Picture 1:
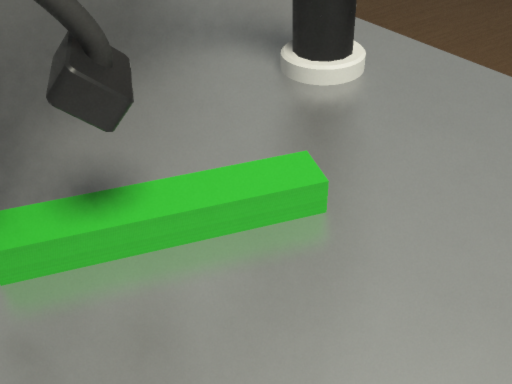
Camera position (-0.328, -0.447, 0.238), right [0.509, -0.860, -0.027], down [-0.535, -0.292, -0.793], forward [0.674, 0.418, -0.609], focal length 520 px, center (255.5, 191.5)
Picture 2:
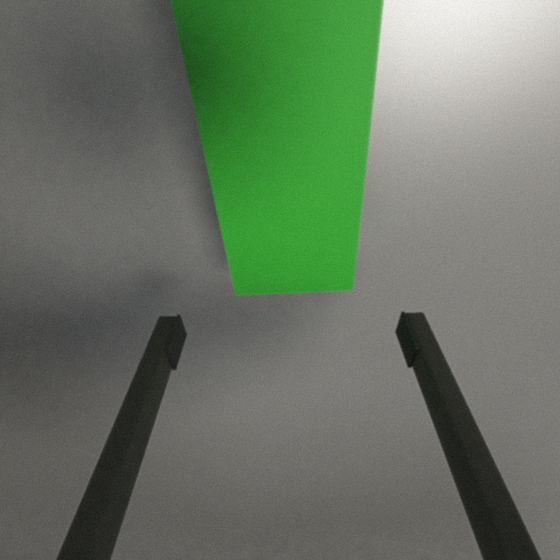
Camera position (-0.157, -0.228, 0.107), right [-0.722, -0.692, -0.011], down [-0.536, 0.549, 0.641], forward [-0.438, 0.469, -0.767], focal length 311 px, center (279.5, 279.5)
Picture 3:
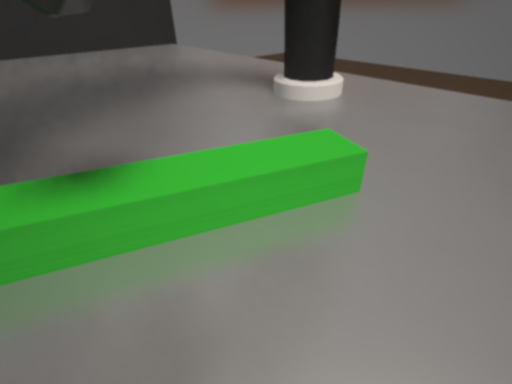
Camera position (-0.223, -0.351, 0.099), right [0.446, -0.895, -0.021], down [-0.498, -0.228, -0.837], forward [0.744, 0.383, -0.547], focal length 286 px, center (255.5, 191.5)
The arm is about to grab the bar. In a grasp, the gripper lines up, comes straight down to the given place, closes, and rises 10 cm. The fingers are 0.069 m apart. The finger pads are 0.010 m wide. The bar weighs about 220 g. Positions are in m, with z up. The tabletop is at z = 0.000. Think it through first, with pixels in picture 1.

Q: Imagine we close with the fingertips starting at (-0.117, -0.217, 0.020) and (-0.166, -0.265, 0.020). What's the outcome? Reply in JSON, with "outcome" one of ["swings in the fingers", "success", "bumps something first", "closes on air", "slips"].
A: Open fingertips: (136, 180) and (143, 245)
Their height above the table: 0.020 m
Way in: clear.
The fingers overlap it by 0.007 m from their tips.
Width at the pads: 0.040 m
Once gripped, the pads press on it head-on.
Weight: about 220 g
Center of mass: (167, 212), 0.018 m horizontally from the middle of where it's gripped
The pads can hold that.
Answer: {"outcome": "success"}
